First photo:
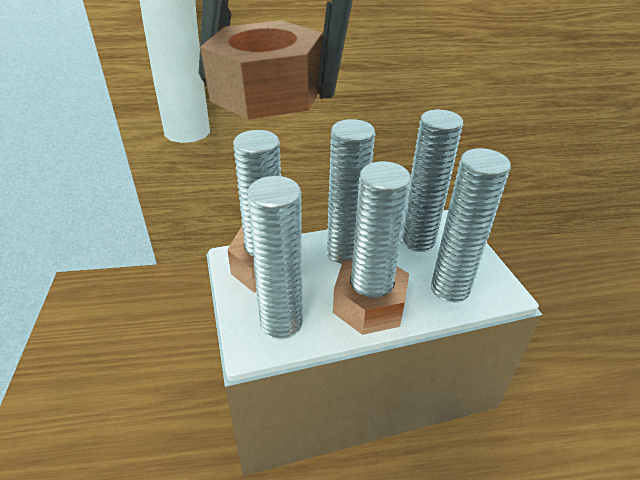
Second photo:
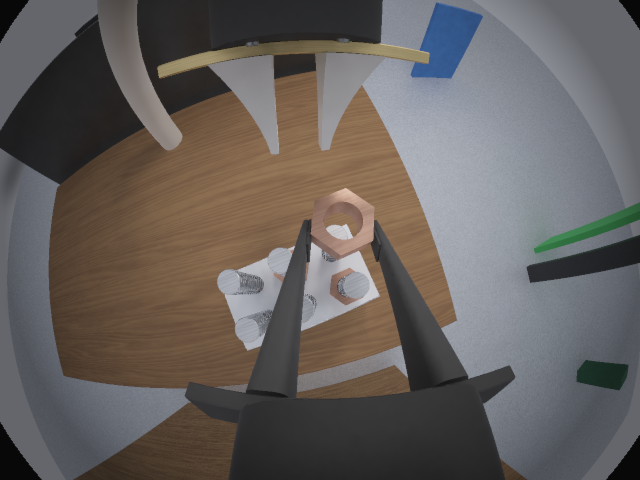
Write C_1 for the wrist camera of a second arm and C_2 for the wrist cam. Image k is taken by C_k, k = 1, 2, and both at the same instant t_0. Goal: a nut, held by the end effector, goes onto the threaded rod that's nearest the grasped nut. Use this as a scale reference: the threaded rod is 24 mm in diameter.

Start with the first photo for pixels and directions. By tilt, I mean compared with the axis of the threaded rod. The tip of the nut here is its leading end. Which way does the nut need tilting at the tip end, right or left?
Left
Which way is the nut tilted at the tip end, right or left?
Right
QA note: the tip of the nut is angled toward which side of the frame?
Right
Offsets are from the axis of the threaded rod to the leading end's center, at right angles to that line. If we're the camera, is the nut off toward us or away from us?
away from us
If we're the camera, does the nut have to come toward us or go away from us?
toward us
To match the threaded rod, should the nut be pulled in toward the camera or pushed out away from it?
Pulled in
